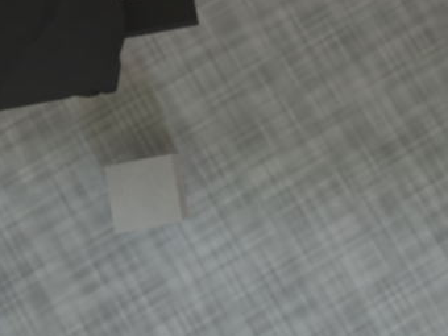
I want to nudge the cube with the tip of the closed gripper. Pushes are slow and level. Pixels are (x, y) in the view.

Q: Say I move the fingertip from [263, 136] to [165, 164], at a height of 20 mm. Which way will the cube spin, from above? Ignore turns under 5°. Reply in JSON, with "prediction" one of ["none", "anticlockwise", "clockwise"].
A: {"prediction": "anticlockwise"}
